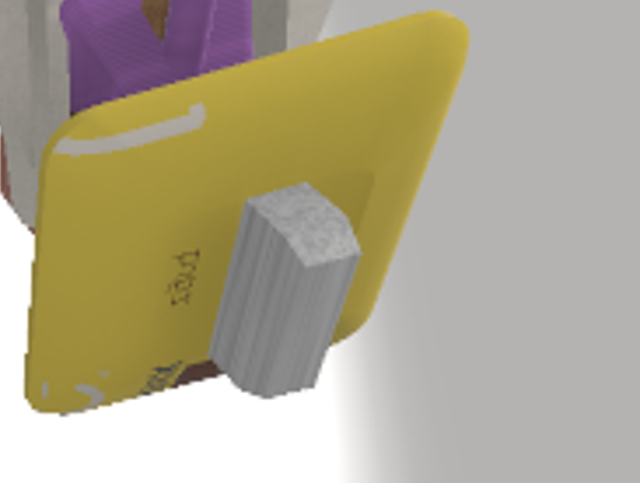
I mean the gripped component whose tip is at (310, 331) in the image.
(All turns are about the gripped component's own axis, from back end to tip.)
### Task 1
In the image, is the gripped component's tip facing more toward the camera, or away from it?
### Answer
Toward
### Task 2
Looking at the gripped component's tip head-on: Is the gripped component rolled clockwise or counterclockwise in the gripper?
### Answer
Counterclockwise
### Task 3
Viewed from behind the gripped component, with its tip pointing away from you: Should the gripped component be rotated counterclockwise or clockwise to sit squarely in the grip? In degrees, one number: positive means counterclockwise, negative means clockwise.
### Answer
10
